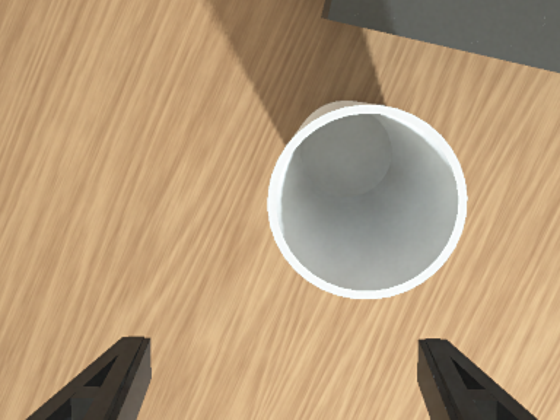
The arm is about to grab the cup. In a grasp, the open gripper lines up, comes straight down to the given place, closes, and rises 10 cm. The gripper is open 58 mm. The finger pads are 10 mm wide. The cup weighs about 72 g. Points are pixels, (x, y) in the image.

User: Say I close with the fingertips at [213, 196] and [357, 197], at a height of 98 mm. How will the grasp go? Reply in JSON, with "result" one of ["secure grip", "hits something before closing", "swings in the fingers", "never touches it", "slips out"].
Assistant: {"result": "never touches it"}
